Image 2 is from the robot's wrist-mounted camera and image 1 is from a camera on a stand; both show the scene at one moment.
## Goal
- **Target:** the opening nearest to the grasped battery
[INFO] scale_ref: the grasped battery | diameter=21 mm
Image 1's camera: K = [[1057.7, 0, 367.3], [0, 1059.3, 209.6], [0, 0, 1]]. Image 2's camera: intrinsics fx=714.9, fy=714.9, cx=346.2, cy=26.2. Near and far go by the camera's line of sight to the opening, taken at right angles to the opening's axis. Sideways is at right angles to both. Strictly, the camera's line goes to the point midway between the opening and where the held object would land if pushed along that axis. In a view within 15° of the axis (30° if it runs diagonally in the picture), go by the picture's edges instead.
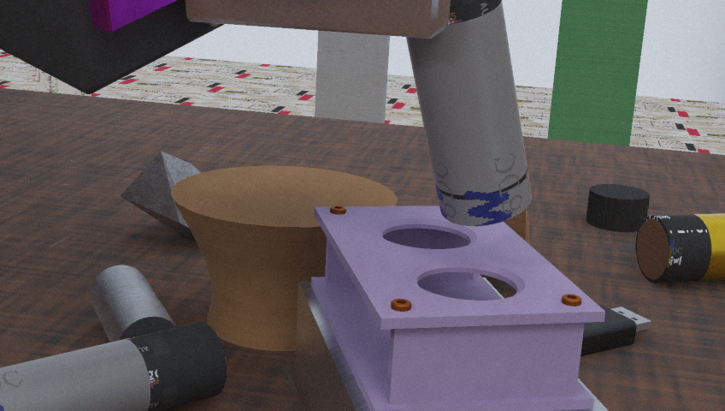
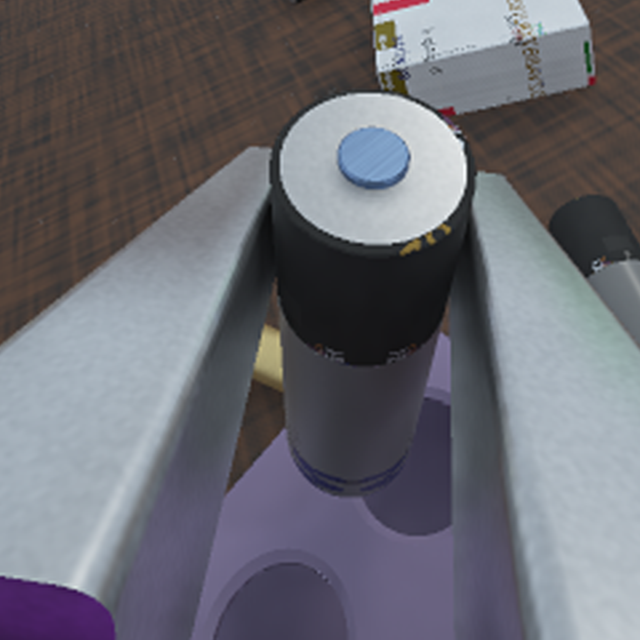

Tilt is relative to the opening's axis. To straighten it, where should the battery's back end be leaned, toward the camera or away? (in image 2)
It should be leaned away from the camera.
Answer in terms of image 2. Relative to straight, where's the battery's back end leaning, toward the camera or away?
It's leaning toward the camera.
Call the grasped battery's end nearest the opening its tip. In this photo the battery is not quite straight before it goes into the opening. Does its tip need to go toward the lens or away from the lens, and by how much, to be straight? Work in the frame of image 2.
Toward the lens, 14°
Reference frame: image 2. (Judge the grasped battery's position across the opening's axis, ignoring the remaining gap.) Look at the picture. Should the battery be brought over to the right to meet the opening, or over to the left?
right
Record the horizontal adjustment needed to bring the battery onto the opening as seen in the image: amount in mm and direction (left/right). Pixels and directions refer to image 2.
7.4 mm right
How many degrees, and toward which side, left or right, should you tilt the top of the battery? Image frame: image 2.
13 degrees, left
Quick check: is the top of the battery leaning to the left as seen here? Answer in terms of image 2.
No.
